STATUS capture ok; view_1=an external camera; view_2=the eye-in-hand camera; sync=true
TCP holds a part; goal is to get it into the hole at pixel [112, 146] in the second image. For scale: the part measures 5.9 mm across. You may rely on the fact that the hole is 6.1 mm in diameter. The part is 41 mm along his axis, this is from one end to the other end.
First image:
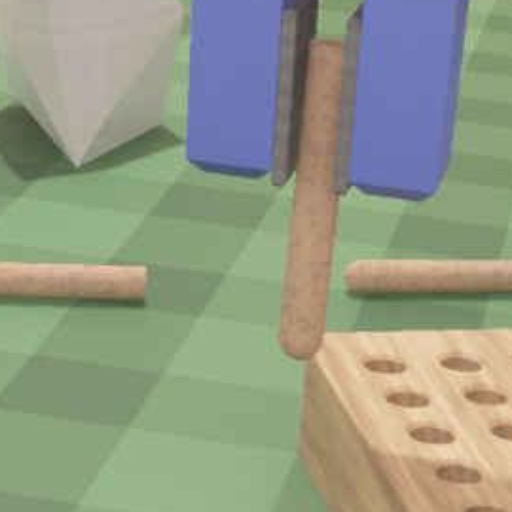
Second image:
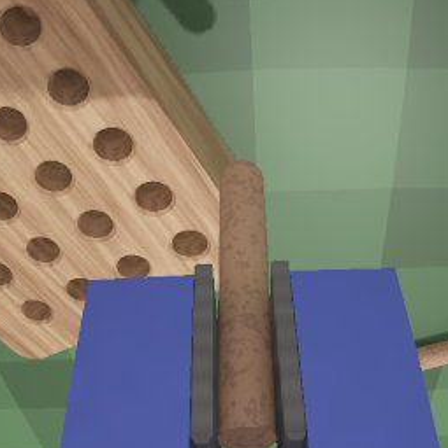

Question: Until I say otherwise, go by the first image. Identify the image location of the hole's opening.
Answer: (432, 432)
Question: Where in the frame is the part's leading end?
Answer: (298, 358)
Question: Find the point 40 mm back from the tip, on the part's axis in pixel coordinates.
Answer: (333, 48)
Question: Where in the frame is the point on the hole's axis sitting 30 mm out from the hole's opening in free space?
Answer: (459, 214)
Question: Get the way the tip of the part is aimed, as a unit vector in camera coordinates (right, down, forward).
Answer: [-0.12, 0.89, 0.44]
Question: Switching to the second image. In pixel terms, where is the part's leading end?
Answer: (241, 168)
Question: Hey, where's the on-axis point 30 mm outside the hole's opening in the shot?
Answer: (80, 290)
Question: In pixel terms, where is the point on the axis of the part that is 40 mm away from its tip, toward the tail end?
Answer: (246, 435)
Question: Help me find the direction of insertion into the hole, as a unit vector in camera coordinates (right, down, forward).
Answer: [-0.02, -0.77, 0.63]
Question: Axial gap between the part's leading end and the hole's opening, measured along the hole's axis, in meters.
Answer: 0.0076 m
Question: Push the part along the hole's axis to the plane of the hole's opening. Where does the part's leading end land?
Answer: (240, 139)
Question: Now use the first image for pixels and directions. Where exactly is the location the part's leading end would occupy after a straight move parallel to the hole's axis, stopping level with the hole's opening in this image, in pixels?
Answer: (294, 411)
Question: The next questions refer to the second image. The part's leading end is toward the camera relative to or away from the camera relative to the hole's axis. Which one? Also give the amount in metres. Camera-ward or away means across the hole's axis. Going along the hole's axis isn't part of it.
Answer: Toward, 0.0033 m
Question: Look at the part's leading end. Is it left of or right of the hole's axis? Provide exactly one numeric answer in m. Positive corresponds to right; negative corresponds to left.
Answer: 0.0186
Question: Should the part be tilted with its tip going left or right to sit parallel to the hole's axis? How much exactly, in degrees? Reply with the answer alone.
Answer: Left, 0.1 degrees
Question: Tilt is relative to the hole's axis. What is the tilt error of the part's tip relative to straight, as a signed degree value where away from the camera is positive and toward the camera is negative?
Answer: -5.2°
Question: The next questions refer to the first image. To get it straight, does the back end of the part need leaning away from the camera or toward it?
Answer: Toward the camera
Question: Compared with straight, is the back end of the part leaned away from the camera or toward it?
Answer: Away from the camera
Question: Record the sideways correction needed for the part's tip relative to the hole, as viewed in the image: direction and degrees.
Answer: Right, 1.7°
